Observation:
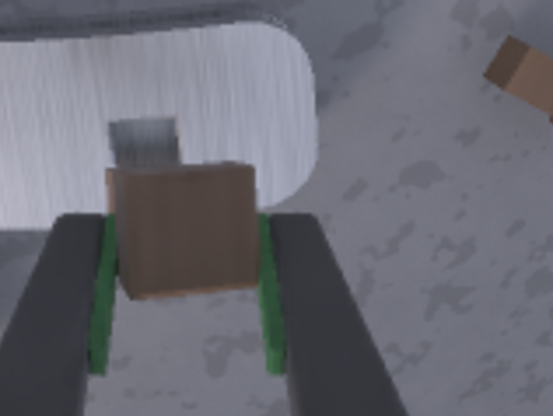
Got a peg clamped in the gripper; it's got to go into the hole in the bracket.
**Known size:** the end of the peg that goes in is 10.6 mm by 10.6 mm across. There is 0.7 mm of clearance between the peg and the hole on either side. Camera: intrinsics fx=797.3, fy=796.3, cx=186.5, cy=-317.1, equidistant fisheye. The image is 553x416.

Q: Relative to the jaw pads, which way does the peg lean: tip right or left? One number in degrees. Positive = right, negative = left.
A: -13

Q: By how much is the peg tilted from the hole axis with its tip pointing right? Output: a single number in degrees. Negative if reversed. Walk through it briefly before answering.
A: Tip at (142, 199)
30 mm back along its center line: (188, 230)
If it were straight, that would be at (149, 309)
The difference has a component of 44.3 px right
At about 8.85 px/mm, that's 44.3 / 8.85 = 5.0 mm
Its rear end leans asin(5.0 / 30) = 10° that way, so its tip points left
Answer: -10

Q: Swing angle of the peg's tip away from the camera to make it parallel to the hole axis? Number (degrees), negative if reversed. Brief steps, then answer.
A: Tip at (142, 199)
30 mm back along its center line: (188, 230)
If it were straight, that would be at (149, 309)
The difference has a component of 67.1 px towards the camera
At about 6.81 px/mm, that's 67.1 / 6.81 = 9.9 mm
Its rear end leans asin(9.9 / 30) = 19° that way, so its tip points away from the camera
Answer: -19

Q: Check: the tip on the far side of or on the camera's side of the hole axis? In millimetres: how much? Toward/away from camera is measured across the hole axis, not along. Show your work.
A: Tip at (142, 199), hole at (146, 149)
Gap along the axis ≈ 27.0 mm
Pushed straight in, it lands at (138, 134)
Its miss has a component of 16.2 px towards the camera
Scale that way ≈ 4.84 px/mm
Offset = 16.2 / 4.84 = 3.3 mm
Answer: Camera's side, 3.3 mm

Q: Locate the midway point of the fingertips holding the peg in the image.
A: (187, 227)

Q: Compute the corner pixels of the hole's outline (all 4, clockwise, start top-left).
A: (109, 123), (176, 117), (182, 174), (116, 180)

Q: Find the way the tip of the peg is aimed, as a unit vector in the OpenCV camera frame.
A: [-0.22, 0.49, 0.84]
